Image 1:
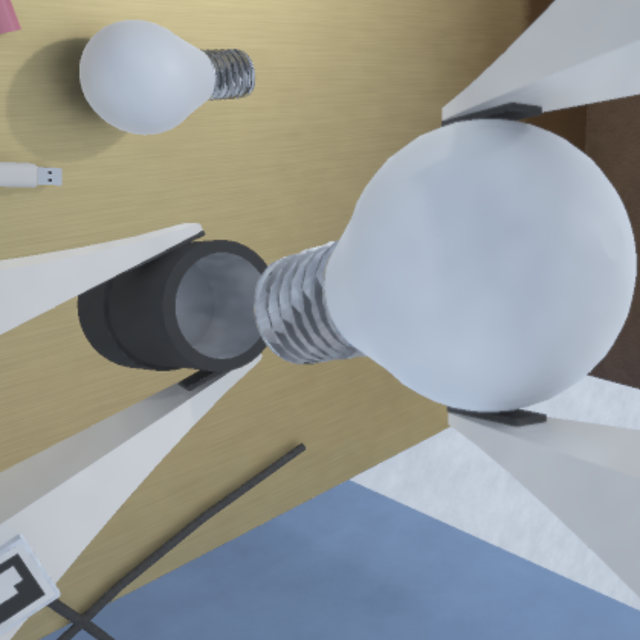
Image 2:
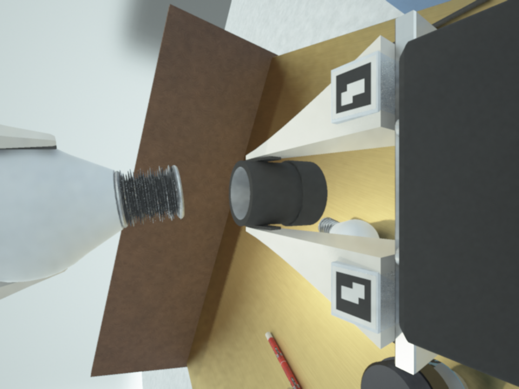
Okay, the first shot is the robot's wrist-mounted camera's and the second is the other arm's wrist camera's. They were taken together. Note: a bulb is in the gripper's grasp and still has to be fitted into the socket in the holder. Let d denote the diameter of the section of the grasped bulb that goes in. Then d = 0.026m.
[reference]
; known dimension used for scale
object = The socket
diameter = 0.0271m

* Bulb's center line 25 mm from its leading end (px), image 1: (370, 293)

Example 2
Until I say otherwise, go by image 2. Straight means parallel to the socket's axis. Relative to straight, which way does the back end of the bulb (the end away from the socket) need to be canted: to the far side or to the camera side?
Camera side

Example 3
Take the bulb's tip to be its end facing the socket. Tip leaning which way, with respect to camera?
Toward the camera.

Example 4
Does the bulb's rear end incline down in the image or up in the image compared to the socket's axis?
Down

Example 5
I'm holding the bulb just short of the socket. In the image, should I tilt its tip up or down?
Down

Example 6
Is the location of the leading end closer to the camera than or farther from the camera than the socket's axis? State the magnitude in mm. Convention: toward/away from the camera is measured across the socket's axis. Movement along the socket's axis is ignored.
0.6 mm closer
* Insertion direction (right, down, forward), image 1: [-0.77, 0.00, 0.64]
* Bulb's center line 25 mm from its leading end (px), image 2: (121, 199)
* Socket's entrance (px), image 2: (239, 193)
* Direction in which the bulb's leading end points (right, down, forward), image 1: [-0.76, 0.15, 0.63]
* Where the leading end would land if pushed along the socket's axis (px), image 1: (223, 309)
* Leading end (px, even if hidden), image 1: (298, 310)
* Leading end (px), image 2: (179, 191)
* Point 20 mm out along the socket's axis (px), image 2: (201, 193)
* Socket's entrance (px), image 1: (224, 305)
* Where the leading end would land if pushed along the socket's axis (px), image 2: (240, 191)
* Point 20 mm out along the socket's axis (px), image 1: (272, 306)

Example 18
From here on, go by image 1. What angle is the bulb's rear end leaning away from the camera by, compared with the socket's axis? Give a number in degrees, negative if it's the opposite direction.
-1

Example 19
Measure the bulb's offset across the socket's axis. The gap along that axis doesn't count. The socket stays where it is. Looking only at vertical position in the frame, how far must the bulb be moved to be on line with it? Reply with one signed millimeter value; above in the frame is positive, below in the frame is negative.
+0.9 mm

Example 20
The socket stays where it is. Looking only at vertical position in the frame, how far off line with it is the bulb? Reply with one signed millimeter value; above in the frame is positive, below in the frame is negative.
-0.9 mm
